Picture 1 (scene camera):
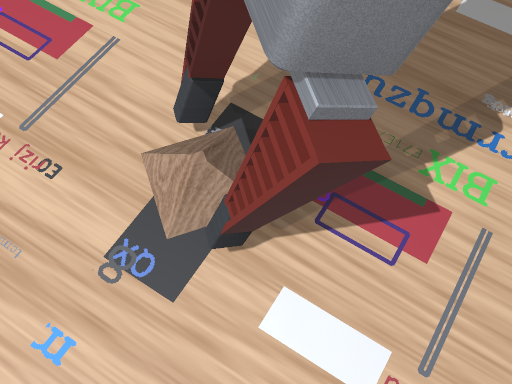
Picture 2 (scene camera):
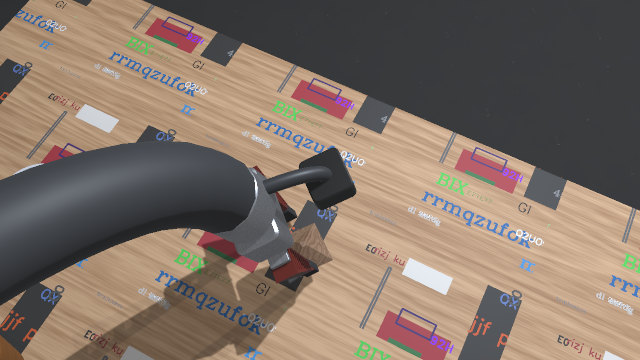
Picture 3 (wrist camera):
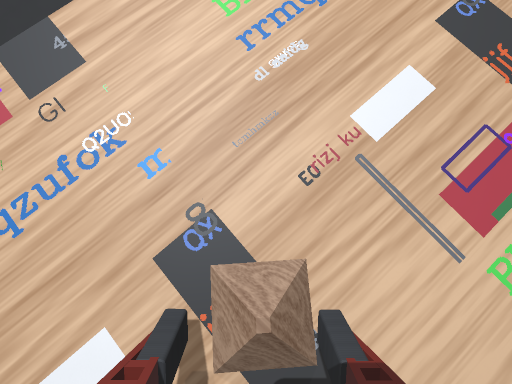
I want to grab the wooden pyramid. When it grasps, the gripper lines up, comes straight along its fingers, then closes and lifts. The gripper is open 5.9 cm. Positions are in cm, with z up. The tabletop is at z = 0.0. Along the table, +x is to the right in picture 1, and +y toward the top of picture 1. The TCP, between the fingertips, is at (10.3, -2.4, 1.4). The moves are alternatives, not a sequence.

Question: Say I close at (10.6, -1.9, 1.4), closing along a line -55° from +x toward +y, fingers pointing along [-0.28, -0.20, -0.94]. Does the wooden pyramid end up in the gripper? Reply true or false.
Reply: false

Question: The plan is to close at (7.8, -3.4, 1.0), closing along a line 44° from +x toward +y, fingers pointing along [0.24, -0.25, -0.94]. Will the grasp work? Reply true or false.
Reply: false

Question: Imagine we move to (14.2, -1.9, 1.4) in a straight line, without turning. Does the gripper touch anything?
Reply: No

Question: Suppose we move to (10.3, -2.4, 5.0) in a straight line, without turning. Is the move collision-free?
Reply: Yes.

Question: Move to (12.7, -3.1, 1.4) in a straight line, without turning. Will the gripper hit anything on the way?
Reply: No
